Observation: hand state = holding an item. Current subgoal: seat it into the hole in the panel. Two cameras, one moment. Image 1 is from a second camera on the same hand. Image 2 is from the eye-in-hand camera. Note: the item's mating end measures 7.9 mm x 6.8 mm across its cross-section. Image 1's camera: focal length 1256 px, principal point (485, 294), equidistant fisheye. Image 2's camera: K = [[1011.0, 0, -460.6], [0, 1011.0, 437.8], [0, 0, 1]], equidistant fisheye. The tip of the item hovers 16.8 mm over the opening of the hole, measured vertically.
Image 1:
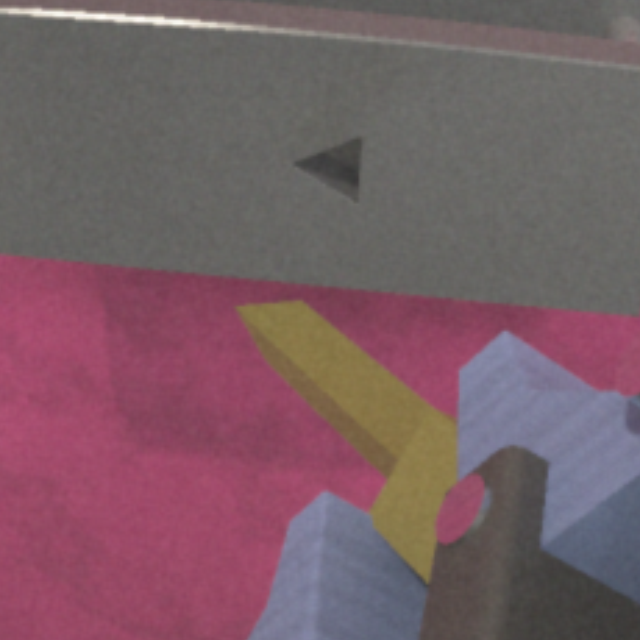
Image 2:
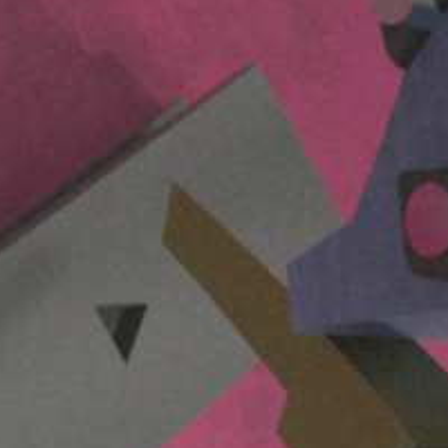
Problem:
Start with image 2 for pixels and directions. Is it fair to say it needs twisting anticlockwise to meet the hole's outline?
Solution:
Yes
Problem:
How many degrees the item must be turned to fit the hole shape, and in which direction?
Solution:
34° counterclockwise
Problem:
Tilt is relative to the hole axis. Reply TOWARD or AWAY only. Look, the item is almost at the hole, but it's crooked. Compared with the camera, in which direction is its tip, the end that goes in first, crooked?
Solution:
AWAY
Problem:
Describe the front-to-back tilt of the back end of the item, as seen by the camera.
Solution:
Leaning toward the camera
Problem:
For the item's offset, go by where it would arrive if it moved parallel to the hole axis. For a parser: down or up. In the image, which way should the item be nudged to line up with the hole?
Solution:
down
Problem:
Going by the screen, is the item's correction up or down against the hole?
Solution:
The correction is down on the screen.
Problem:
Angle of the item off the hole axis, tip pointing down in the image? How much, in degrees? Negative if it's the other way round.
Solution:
-27
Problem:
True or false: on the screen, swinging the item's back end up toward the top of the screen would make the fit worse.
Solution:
False
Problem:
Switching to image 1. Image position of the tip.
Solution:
(267, 323)
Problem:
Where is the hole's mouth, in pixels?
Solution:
(336, 169)
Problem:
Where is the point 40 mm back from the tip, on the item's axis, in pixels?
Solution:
(437, 476)
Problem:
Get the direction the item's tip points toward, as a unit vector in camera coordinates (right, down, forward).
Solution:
[-0.50, -0.30, 0.81]
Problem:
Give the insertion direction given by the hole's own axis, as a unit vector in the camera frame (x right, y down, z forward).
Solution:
[0.00, -0.61, 0.79]
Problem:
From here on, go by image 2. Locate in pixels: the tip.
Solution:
(183, 213)
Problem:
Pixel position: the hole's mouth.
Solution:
(122, 323)
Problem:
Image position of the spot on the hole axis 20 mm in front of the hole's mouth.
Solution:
(212, 307)
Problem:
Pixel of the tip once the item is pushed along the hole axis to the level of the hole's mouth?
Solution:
(111, 237)
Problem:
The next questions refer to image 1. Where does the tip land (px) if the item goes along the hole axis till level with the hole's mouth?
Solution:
(287, 235)
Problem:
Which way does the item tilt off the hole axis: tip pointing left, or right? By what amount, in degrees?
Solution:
Left, 25°
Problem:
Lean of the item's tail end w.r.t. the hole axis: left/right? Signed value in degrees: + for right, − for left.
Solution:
25
